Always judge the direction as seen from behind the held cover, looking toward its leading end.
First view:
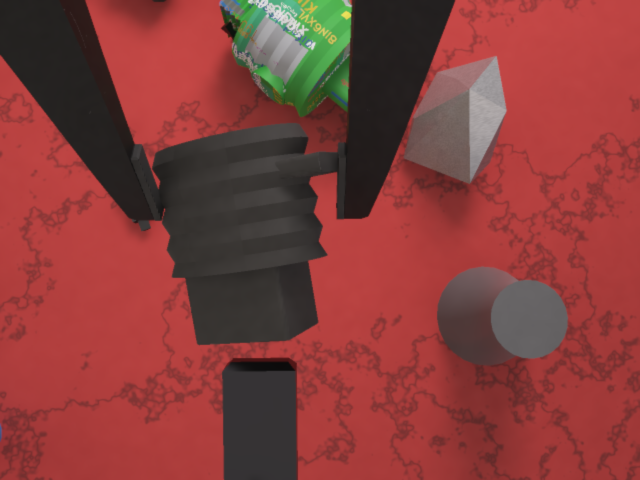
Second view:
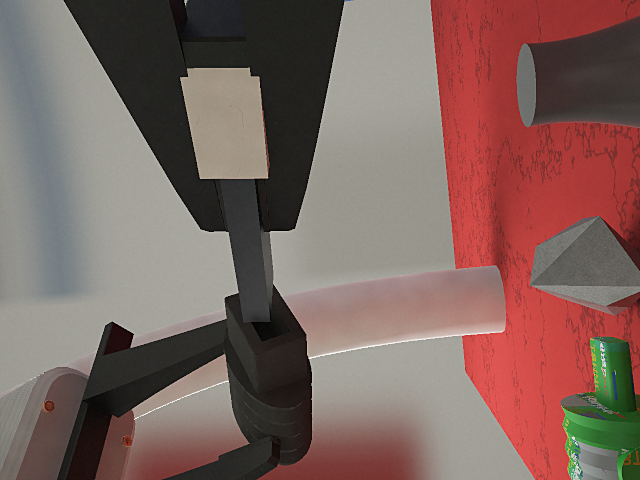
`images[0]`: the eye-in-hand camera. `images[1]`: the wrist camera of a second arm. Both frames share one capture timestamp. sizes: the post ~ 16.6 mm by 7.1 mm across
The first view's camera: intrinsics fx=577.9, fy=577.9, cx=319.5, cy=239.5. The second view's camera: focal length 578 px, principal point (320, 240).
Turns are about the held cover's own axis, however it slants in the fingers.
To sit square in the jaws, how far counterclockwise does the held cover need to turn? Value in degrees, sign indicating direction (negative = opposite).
26
